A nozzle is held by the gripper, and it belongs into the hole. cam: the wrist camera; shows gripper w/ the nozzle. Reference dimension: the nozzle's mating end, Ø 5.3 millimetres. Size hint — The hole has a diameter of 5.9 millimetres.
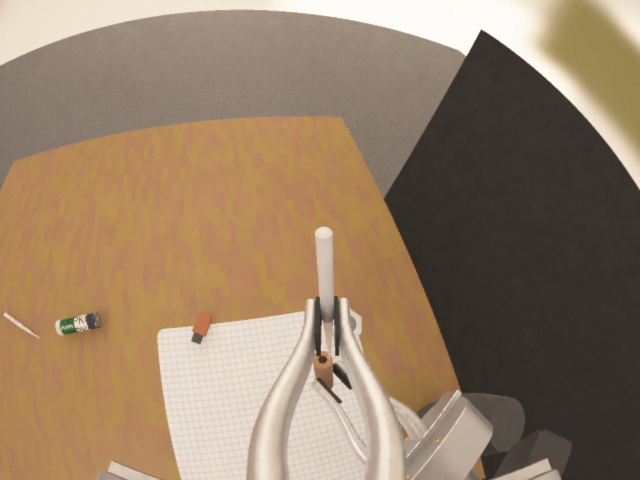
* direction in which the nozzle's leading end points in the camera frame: [0.05, 0.76, 0.65]
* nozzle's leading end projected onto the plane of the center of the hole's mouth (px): (329,366)
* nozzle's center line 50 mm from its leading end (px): (327,312)
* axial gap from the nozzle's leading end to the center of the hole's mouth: 14 mm
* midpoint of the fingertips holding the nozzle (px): (327,307)
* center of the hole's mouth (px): (322,359)

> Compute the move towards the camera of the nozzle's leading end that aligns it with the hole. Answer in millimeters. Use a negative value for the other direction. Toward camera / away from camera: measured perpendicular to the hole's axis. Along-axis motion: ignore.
-6
